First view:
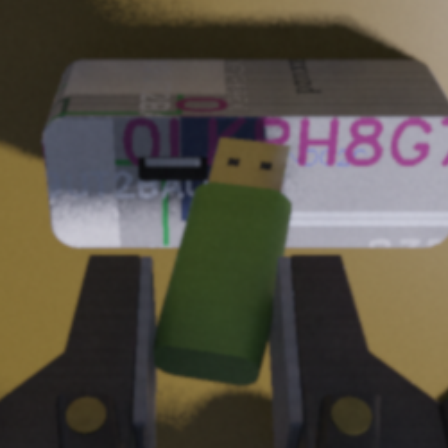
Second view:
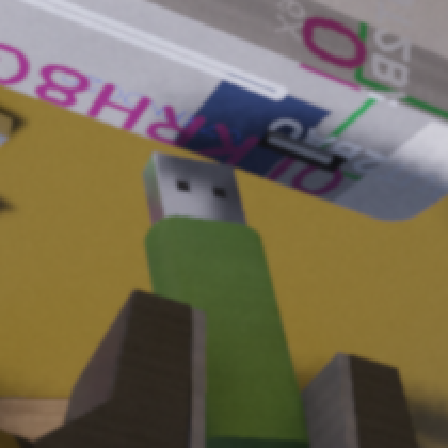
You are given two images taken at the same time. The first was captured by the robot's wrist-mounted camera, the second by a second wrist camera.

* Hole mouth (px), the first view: (172, 169)
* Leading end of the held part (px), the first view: (255, 150)
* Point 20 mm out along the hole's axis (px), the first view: (169, 227)
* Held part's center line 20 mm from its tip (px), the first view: (234, 238)
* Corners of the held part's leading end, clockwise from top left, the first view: (219, 136), (291, 144), (290, 164), (219, 156)
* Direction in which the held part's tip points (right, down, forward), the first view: [0.20, -0.77, 0.61]
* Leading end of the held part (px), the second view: (187, 168)
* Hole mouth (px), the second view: (302, 152)
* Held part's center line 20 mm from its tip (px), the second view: (213, 286)
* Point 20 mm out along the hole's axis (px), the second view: (286, 283)
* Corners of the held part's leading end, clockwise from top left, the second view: (152, 150), (234, 164), (220, 186), (141, 173)
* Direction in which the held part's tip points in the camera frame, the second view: [-0.17, -0.84, 0.51]
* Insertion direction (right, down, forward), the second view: [0.13, -0.93, 0.35]
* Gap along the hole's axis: 4.9 mm
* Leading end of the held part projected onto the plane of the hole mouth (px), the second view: (192, 138)
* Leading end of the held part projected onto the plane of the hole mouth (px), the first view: (253, 138)
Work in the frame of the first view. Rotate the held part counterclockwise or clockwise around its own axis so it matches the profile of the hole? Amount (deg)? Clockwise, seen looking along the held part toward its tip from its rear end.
0 degrees
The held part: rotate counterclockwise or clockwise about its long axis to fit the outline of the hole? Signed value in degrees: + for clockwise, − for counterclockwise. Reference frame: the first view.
0
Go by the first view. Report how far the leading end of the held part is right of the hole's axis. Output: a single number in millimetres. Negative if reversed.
14.2
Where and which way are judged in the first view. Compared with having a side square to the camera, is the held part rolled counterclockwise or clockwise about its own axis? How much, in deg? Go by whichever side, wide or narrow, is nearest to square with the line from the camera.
8 degrees counterclockwise
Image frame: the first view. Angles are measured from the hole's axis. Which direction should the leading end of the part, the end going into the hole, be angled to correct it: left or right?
left
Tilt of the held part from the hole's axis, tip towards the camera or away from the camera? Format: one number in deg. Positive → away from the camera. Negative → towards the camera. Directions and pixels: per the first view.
-17
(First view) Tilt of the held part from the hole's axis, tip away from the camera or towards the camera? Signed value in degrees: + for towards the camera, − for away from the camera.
17
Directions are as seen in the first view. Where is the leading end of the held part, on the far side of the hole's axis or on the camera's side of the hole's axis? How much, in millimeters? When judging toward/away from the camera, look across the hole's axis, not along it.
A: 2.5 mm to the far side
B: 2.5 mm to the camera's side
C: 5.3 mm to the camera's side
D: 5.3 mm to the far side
C
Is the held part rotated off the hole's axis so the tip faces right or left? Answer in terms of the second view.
Left
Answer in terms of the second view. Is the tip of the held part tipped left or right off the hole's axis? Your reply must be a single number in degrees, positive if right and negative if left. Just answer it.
-17
